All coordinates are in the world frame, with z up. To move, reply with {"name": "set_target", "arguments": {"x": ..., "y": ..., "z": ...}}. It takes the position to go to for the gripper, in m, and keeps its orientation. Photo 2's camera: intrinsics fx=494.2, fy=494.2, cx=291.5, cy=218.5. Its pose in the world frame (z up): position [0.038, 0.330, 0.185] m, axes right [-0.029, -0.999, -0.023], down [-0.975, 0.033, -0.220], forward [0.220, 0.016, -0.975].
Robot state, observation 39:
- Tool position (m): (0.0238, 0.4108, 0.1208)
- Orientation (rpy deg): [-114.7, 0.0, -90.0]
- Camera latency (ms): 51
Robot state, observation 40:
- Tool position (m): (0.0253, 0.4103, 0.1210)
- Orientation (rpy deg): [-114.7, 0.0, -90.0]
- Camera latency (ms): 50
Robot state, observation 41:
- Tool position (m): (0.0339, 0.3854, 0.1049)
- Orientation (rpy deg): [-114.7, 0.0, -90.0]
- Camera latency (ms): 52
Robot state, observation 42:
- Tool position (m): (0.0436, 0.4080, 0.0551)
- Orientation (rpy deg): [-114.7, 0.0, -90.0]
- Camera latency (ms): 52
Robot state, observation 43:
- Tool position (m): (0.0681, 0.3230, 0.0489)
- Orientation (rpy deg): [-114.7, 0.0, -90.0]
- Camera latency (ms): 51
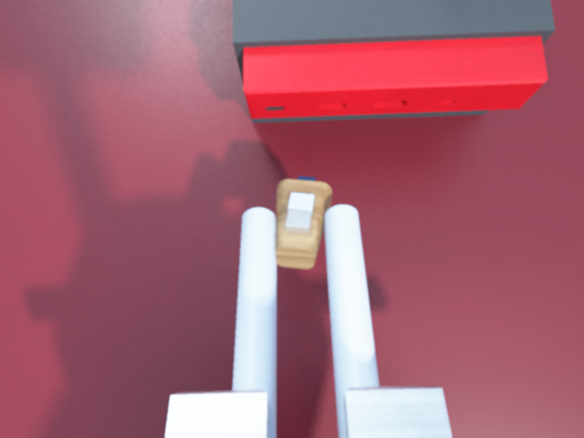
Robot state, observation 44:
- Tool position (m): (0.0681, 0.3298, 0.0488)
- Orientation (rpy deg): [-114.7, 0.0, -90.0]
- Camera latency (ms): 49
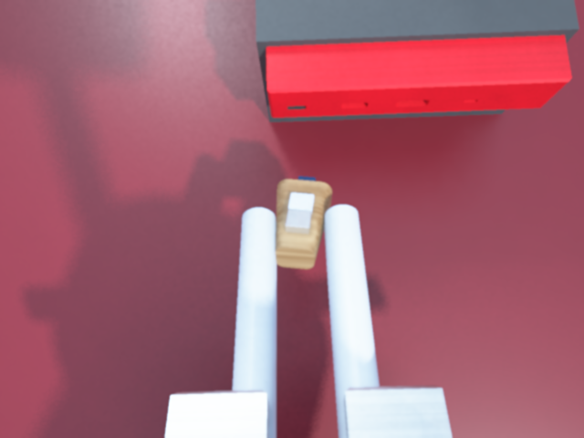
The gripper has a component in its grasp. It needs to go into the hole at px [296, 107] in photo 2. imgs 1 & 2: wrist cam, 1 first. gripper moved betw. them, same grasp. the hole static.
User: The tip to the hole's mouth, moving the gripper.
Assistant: {"name": "set_target", "arguments": {"x": 0.0902, "y": 0.3322, "z": 0.0524}}

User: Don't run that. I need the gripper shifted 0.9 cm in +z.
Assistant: {"name": "set_target", "arguments": {"x": 0.0681, "y": 0.3298, "z": 0.0578}}
